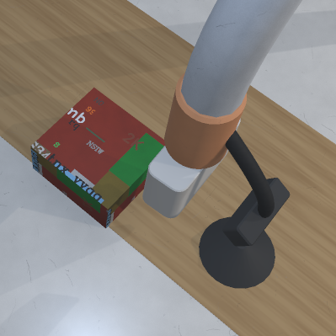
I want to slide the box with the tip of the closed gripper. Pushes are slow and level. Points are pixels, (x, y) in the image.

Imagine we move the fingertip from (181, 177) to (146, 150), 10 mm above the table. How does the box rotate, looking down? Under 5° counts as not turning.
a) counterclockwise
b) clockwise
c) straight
a
